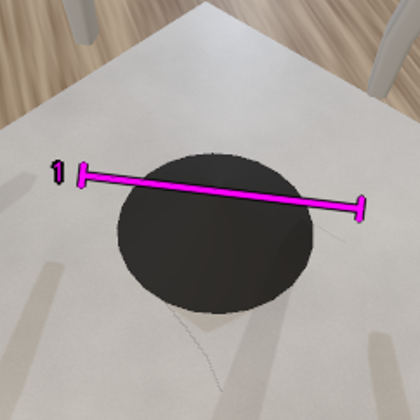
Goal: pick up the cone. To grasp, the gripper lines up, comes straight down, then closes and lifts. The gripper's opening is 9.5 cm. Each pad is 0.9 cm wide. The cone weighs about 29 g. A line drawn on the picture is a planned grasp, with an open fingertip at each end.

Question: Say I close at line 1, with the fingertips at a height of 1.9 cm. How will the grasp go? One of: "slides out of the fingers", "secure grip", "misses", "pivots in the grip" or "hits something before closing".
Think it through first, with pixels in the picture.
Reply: Open fingertips: (82, 175) and (360, 208)
Way in: clear.
The fingers overlap it by 0.4 cm from their tips.
They meet a corner or a slope.
That's too steep for friction to hold.
Answer: slides out of the fingers
